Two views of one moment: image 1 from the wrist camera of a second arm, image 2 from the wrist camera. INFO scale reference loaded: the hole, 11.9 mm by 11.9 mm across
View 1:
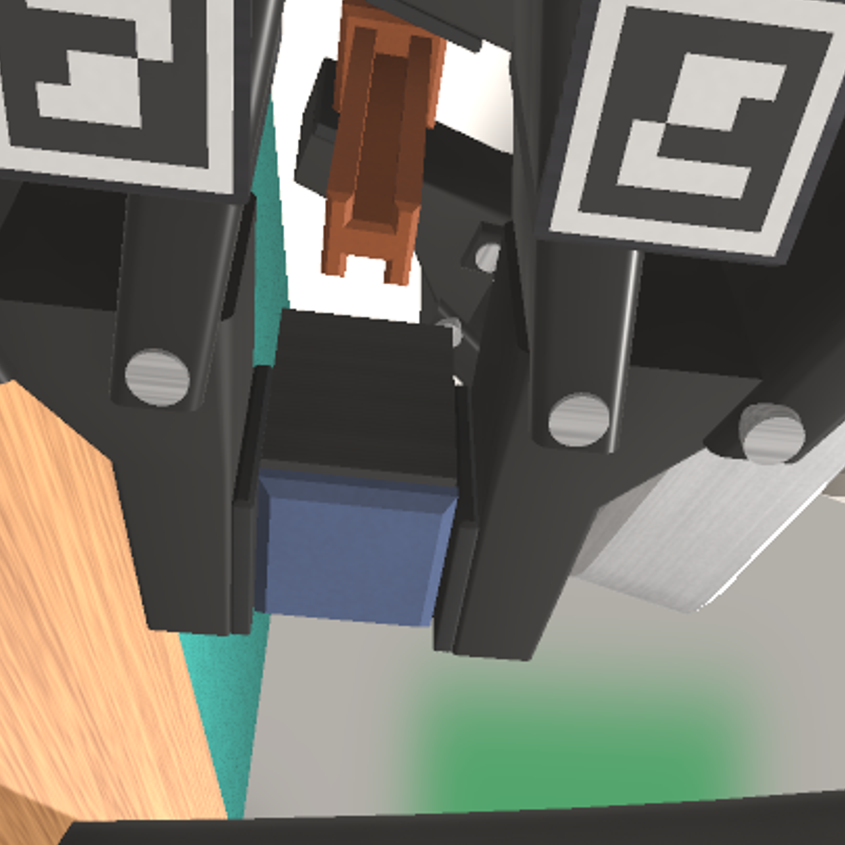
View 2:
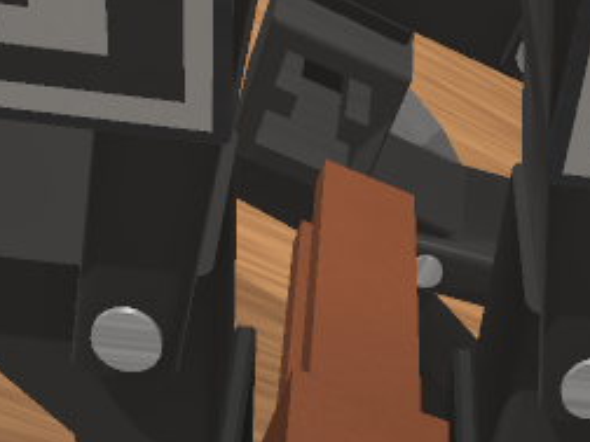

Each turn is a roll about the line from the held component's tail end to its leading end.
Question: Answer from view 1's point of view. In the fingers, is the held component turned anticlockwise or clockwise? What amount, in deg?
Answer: 16° anticlockwise
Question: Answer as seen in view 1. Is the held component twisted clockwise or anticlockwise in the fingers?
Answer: anticlockwise
